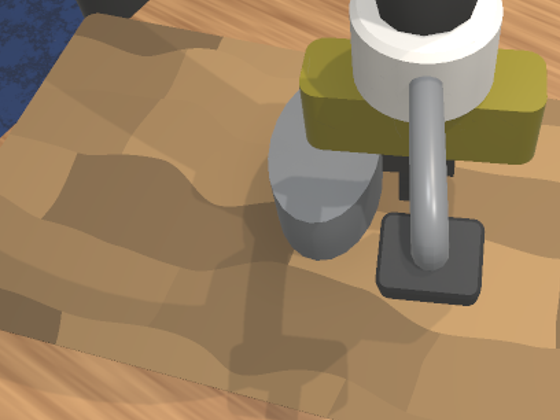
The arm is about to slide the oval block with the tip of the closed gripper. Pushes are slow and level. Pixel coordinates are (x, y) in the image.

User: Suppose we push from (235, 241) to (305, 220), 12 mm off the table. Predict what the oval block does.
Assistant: It slides, and turns counterclockwise by about 25° (seen from above).

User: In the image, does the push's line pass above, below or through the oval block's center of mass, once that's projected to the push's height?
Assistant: Below it

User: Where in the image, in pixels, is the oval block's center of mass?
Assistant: (328, 164)

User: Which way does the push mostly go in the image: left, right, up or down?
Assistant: right
